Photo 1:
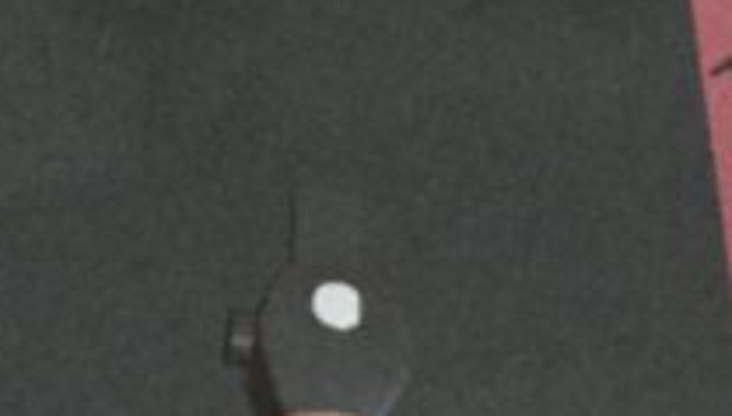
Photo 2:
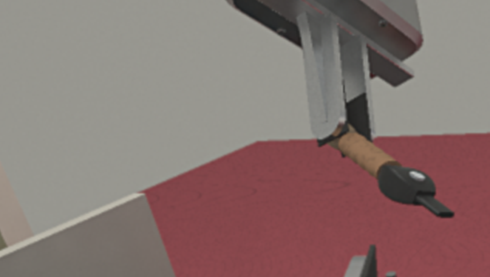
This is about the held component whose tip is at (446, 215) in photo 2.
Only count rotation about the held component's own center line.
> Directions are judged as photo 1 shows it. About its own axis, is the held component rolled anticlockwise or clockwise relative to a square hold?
Clockwise
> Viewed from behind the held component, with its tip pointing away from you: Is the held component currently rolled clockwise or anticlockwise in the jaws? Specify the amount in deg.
Clockwise, 14°
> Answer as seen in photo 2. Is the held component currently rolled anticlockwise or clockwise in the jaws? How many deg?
Anticlockwise, 14°
